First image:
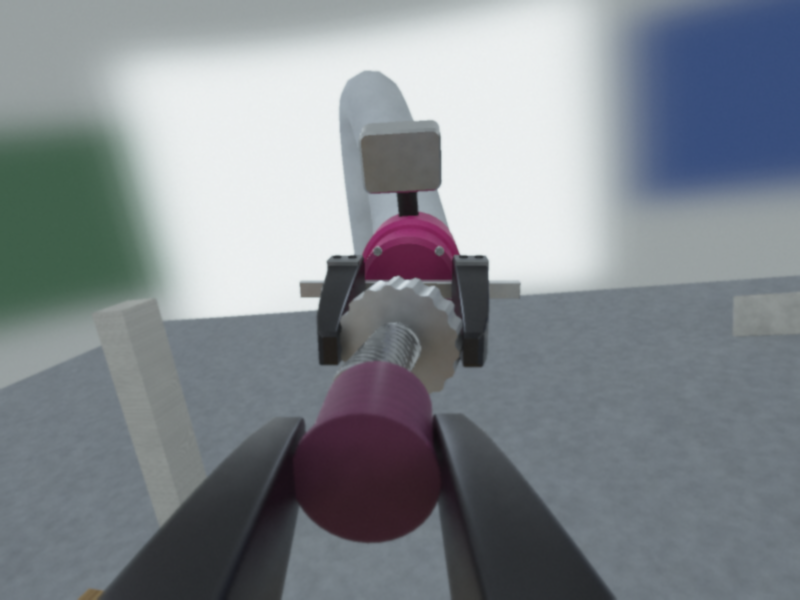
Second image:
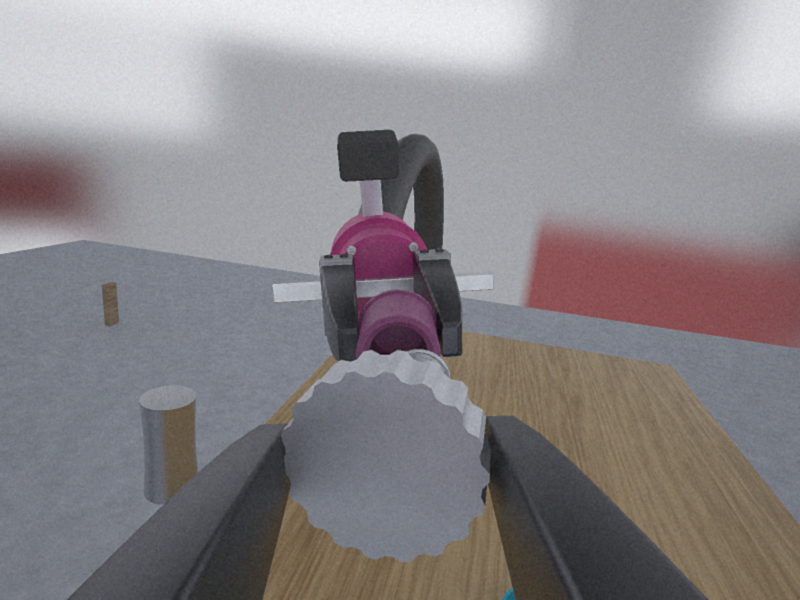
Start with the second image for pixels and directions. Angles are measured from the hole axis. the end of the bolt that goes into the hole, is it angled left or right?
right
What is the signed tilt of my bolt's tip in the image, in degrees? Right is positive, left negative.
13°
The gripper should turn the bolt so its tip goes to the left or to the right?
So the tip goes to the left.
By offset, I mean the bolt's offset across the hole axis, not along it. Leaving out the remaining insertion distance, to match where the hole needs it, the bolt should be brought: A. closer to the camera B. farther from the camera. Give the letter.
A
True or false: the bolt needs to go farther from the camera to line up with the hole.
False
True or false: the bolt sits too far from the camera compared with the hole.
True
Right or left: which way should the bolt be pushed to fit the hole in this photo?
It should be pushed to the left.
